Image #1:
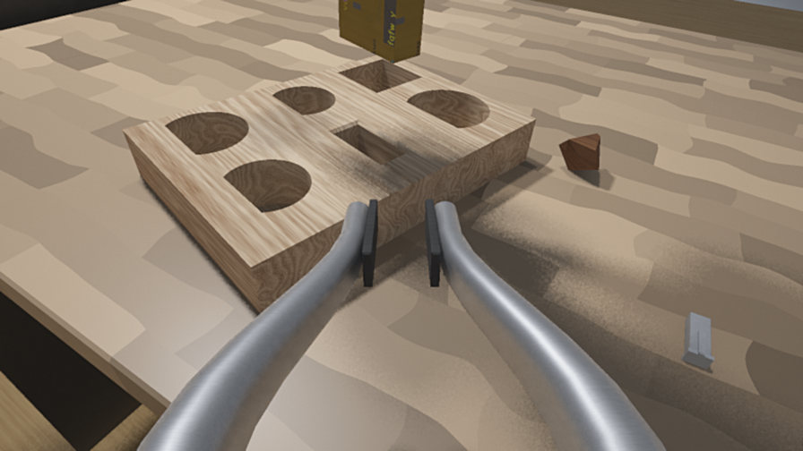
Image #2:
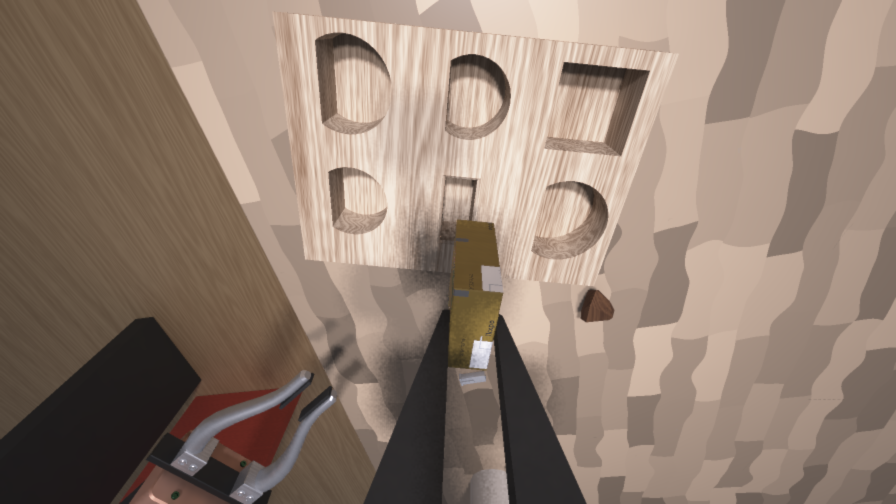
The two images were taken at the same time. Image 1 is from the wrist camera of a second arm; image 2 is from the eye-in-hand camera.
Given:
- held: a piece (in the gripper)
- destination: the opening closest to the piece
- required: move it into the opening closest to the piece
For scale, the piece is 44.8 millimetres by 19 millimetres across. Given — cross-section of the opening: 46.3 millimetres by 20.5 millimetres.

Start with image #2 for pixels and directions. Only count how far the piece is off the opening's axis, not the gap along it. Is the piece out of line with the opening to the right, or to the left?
right
